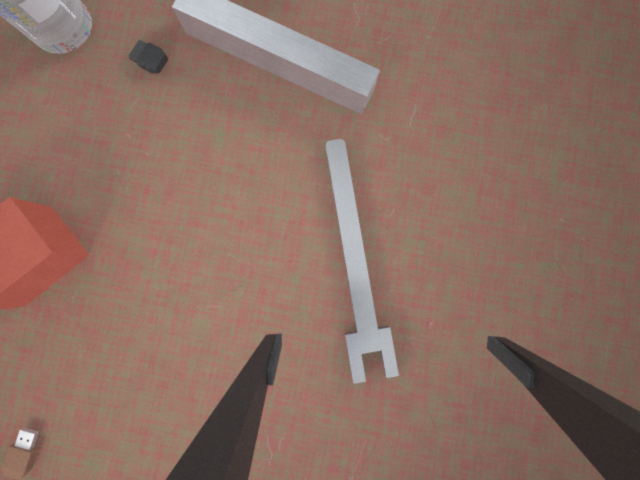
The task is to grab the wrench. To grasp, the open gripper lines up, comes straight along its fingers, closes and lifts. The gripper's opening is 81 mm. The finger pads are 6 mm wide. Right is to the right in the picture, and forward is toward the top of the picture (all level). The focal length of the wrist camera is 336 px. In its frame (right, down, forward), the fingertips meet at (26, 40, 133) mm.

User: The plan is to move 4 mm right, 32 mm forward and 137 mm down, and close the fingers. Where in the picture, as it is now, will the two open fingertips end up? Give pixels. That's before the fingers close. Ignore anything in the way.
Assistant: (305, 265) and (405, 266)

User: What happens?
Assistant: It's held firmly, and lifts cleanly.

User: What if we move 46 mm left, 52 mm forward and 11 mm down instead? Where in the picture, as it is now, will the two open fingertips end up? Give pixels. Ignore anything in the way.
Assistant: (181, 213) and (364, 215)

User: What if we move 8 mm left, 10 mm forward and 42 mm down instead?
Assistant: (275, 303) and (430, 305)
